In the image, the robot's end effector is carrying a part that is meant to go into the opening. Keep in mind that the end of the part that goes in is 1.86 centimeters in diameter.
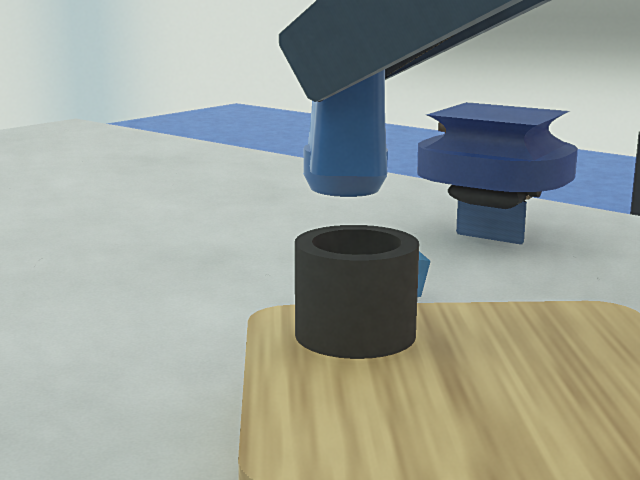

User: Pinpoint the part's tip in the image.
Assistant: (344, 188)

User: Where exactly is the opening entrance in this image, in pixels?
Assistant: (356, 241)

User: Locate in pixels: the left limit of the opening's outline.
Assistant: (312, 240)

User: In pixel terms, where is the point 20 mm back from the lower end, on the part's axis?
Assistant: (347, 98)

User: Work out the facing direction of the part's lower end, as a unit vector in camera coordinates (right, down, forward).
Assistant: [-0.02, 0.95, 0.30]

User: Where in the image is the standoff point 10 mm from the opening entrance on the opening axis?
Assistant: (357, 198)

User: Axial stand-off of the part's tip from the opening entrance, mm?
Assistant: 11.9 mm

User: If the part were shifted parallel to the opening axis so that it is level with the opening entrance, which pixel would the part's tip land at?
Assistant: (344, 239)
